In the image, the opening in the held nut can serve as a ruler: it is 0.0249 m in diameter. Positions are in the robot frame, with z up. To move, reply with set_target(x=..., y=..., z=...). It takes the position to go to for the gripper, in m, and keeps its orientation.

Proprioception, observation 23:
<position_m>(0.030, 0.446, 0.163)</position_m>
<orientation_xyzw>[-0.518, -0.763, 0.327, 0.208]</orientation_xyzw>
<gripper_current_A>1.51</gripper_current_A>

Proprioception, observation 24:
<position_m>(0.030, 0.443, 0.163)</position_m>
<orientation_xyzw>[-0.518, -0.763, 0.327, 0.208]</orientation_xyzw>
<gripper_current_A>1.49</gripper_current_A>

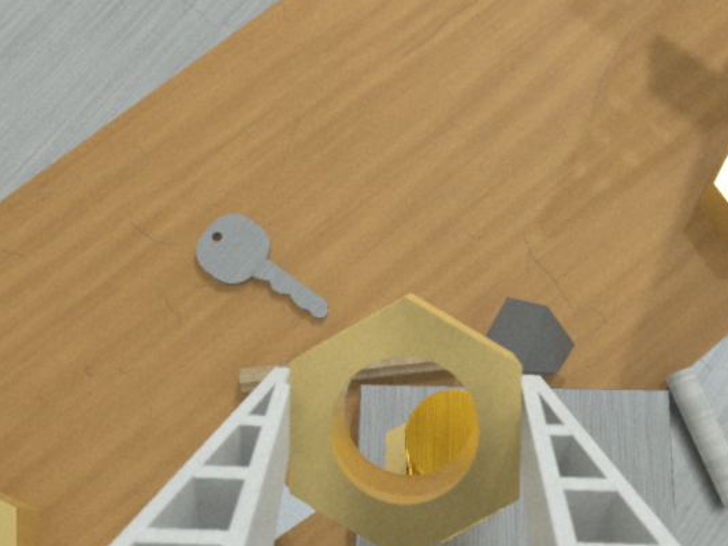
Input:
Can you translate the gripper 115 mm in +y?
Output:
set_target(x=0.030, y=0.558, z=0.163)
